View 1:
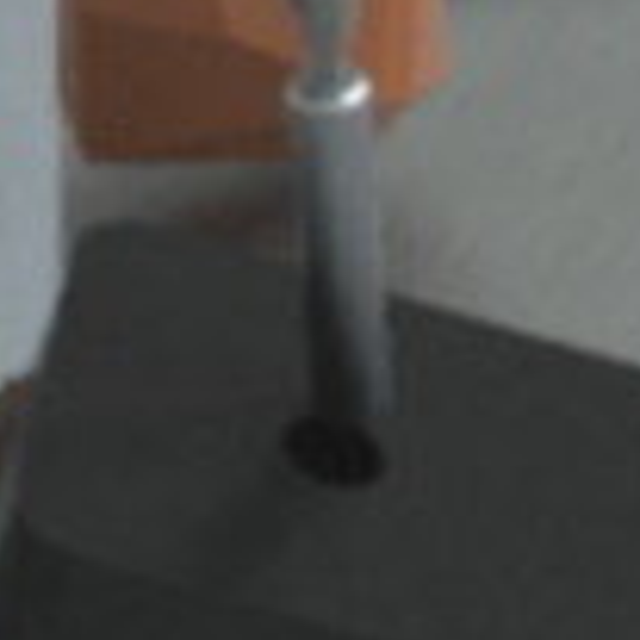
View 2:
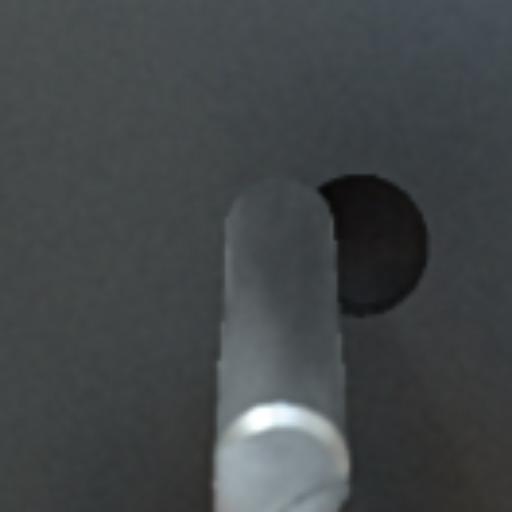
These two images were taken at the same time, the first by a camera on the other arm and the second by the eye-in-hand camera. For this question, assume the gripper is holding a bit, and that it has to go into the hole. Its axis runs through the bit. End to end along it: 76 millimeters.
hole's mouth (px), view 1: [333, 451]
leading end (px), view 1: [352, 406]
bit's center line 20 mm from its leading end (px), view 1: [337, 218]
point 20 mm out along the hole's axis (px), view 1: [401, 260]
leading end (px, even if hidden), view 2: [280, 225]
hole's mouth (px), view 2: [359, 246]
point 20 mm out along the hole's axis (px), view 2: [351, 255]
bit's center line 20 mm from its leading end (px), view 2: [281, 355]
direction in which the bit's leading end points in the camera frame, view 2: [-0.06, -0.60, 0.80]
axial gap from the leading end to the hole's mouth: 1 mm
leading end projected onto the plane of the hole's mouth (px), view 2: [281, 225]
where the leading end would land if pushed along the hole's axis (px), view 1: [348, 417]

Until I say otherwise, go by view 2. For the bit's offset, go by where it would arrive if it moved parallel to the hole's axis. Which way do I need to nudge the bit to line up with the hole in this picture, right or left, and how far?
Right, 5 mm

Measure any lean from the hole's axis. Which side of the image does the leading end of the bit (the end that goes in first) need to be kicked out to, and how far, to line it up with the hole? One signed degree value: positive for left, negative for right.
-3.1°

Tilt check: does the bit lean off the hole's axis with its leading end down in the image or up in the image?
up

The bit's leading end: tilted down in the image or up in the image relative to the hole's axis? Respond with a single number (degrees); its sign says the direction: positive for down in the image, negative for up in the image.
-21.1

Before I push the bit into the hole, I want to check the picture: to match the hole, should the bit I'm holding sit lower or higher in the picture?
lower

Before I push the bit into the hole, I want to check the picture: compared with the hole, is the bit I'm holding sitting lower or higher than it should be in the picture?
higher
